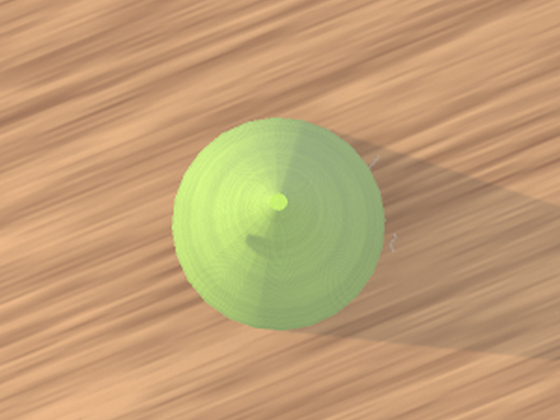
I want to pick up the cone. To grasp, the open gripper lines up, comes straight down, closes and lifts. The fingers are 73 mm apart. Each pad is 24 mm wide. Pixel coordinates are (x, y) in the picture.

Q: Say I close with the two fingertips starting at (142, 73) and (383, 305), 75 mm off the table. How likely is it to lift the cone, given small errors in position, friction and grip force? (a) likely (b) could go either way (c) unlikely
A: a
